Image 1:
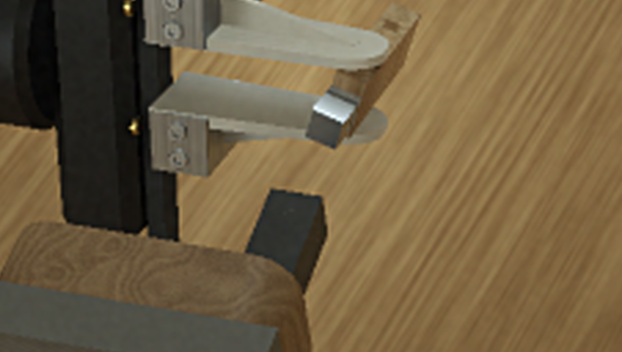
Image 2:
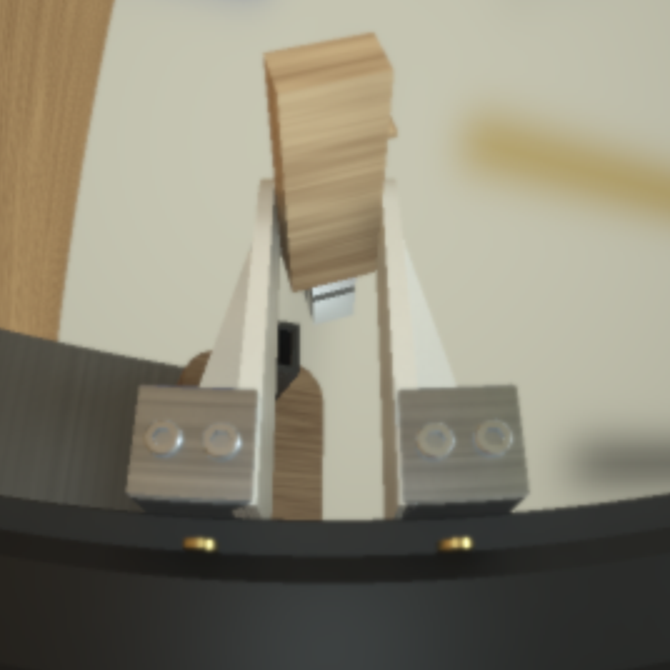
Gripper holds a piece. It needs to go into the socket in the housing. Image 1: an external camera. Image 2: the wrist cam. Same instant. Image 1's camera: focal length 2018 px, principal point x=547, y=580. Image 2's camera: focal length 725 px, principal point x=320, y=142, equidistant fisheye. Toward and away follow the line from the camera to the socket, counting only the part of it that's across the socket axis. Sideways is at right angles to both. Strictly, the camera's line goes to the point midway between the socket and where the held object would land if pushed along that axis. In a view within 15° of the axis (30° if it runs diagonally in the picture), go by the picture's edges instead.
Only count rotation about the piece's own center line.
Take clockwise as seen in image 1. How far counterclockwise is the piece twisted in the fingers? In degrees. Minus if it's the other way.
-16
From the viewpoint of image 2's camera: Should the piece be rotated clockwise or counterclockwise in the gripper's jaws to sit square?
Clockwise
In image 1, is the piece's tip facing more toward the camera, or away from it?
Toward
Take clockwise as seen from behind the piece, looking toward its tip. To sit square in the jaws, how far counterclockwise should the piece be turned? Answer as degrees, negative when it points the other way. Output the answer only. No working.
-16
